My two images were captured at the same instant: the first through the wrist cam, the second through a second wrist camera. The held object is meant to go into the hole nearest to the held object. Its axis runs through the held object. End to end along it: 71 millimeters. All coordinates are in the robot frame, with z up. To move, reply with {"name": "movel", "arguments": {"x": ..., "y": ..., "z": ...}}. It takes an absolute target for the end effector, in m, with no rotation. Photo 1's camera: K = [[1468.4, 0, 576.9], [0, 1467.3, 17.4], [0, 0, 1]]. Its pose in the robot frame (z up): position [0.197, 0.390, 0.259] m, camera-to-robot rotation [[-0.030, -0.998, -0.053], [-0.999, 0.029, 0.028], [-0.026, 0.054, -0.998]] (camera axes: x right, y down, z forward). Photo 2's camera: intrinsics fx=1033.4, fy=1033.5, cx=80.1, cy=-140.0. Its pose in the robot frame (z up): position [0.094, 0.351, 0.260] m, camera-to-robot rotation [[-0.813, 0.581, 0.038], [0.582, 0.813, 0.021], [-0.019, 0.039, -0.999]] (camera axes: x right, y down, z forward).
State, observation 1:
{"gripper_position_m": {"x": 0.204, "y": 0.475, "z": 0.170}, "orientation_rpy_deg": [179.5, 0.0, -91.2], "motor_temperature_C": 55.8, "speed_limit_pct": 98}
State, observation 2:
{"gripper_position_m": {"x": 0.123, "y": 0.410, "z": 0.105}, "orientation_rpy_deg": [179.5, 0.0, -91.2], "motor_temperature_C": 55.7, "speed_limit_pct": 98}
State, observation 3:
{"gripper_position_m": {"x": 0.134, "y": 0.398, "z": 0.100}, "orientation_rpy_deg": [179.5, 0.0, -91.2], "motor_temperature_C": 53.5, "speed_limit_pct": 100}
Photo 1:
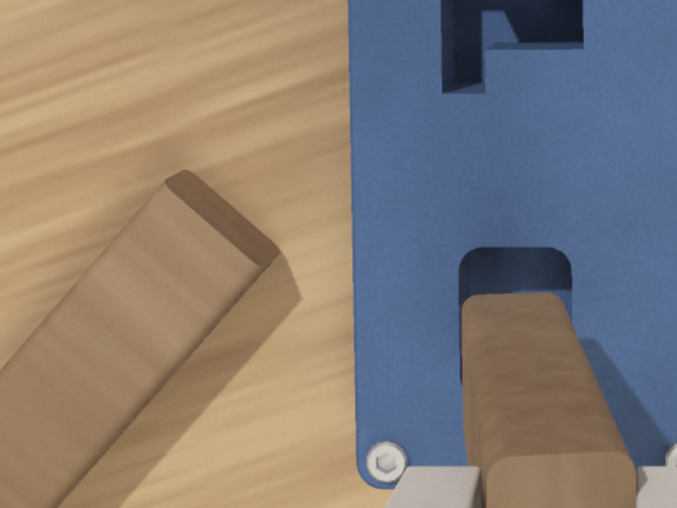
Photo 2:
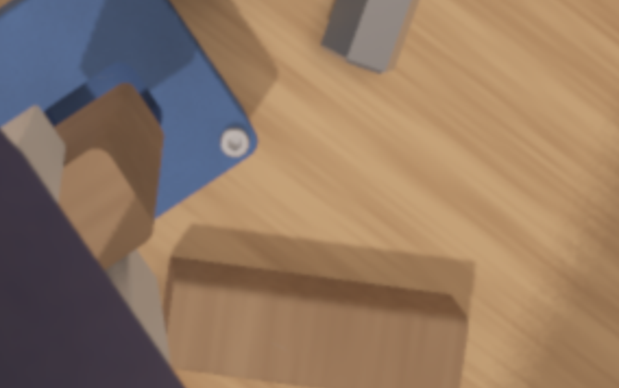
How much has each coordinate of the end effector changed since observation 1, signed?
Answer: {"x": -0.070, "y": -0.077, "z": -0.070}

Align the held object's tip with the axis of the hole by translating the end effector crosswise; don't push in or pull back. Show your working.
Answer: Now at {"x": 0.134, "y": 0.398, "z": 0.100}
Move by {"x": 0.002, "y": 0.001, "z": 0.000}
x: 0.134 + 0.002 = 0.136
y: 0.398 + 0.001 = 0.399
z: 0.100 + 0.000 = 0.100
Answer: {"name": "movel", "arguments": {"x": 0.136, "y": 0.399, "z": 0.100}}
